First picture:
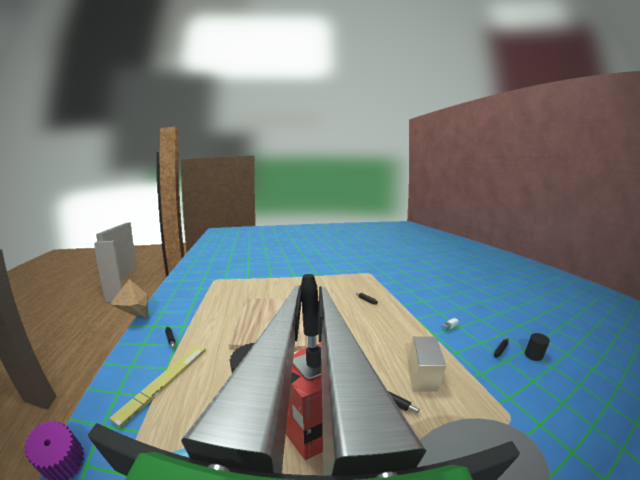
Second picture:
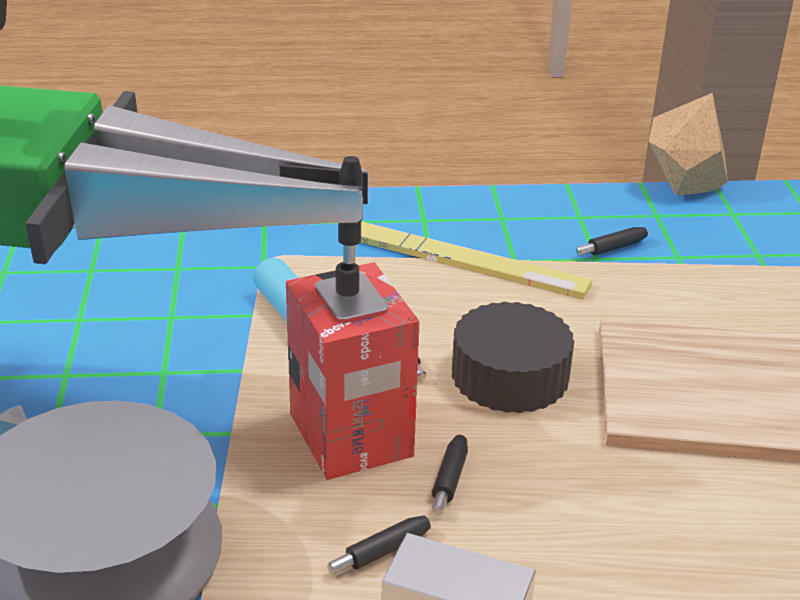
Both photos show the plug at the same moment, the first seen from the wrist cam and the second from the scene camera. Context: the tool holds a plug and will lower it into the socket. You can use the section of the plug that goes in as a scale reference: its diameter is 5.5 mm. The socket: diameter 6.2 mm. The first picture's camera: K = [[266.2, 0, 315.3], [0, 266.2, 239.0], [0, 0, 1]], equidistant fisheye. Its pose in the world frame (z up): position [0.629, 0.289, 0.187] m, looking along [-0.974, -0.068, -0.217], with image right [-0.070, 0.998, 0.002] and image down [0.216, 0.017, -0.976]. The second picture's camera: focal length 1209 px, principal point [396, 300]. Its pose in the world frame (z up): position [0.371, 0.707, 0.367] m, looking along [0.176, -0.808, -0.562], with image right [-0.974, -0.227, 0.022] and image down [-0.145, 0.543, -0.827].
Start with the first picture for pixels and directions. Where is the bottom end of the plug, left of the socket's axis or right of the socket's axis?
Left
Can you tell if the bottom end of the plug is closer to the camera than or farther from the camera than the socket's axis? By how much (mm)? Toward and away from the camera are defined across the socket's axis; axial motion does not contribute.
Farther, 0.5 mm
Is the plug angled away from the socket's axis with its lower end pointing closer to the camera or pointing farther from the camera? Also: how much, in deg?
Closer, 1 degree
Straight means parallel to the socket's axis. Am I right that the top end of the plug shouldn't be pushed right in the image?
No
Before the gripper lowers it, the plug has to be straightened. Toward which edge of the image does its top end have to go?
Right
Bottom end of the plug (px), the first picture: [312, 346]
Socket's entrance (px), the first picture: [314, 349]
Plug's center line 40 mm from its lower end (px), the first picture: [309, 290]
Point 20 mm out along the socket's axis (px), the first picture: [314, 323]
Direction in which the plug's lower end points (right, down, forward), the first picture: [0.04, 0.98, 0.21]
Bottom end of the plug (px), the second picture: [349, 262]
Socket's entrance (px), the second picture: [347, 267]
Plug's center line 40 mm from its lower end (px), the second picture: [350, 179]
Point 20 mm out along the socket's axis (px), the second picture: [347, 227]
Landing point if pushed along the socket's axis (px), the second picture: [349, 266]
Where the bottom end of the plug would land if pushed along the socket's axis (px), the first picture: [312, 348]
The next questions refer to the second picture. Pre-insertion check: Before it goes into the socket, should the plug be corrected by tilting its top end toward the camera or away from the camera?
Its top end should be tilted 3° toward the camera.
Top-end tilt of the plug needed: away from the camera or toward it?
The top end needs tilting 3° toward the camera.
